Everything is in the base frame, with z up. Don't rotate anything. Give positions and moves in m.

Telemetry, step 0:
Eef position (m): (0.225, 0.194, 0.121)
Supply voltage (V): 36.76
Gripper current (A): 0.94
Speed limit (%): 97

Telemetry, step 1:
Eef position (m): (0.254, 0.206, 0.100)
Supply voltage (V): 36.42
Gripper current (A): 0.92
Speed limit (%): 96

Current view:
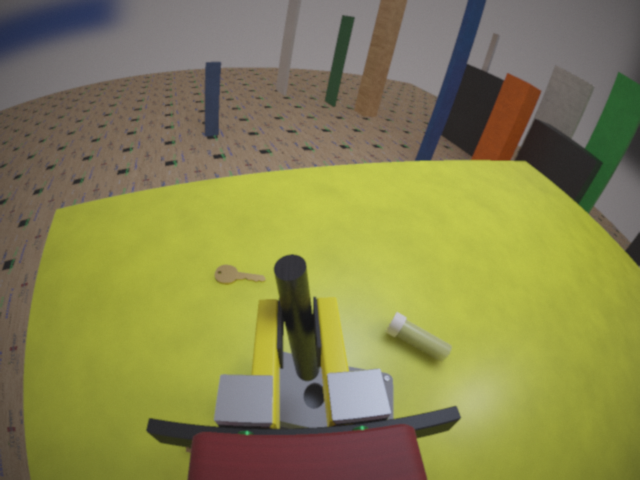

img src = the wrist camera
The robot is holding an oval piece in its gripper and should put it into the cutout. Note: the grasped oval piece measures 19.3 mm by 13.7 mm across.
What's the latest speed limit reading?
96%
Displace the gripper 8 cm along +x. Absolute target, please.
(0.334, 0.206, 0.100)
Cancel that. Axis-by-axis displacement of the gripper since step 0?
(0.029, 0.012, -0.021)
